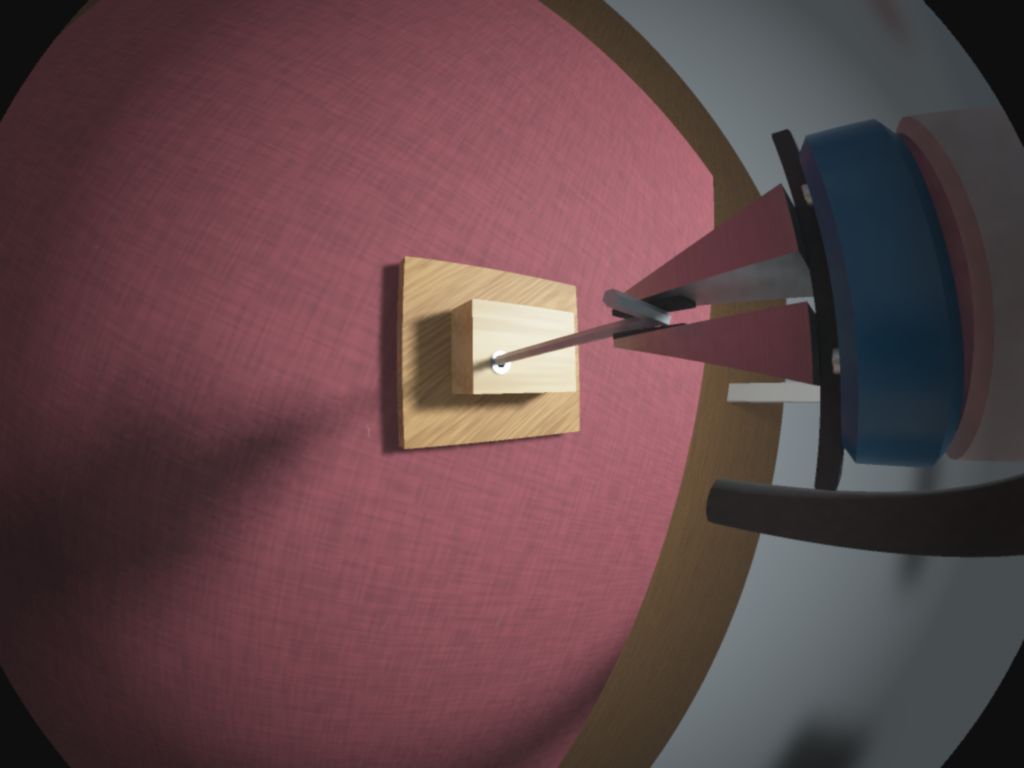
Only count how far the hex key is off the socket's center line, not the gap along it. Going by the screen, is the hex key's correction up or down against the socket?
The correction is down on the screen.
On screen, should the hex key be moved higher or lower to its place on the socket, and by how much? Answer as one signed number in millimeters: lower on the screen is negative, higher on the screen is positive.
-1.0 mm
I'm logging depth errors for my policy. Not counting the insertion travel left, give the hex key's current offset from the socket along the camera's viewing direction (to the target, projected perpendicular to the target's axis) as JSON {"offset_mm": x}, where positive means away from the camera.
{"offset_mm": -1.8}
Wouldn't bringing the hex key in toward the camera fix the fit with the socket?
No
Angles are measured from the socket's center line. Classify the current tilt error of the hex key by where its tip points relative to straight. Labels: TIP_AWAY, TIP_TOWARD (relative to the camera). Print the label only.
TIP_TOWARD
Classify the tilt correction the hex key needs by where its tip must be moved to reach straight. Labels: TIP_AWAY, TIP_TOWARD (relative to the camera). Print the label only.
TIP_AWAY
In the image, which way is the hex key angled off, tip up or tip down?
Tip down
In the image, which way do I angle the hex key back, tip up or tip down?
Tip up
